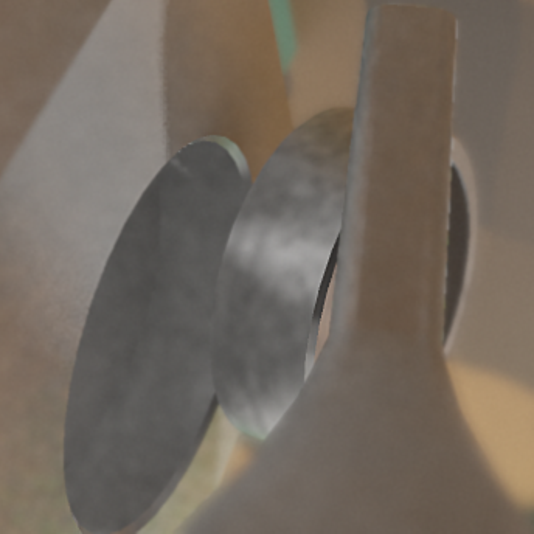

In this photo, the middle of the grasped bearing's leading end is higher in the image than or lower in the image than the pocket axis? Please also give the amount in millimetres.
higher, 5 mm

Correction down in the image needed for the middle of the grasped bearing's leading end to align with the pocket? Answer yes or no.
yes

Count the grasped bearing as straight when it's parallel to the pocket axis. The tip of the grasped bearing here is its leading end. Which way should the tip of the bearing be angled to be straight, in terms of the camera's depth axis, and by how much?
Toward the camera, 13°

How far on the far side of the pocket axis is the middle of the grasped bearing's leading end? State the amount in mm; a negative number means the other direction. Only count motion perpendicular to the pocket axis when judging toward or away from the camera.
8

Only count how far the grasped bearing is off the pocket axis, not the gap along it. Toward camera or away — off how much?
8 mm away from the camera.

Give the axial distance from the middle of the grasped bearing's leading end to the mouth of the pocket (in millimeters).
4 mm

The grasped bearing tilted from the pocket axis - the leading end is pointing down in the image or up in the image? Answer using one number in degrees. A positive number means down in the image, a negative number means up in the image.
-4

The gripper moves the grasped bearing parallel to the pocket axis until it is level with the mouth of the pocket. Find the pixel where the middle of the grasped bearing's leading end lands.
(250, 256)

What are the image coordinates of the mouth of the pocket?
(175, 335)

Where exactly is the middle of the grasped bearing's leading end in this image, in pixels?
(314, 272)

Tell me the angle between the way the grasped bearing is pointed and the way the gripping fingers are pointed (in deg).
69°

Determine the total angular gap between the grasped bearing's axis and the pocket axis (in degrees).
13°
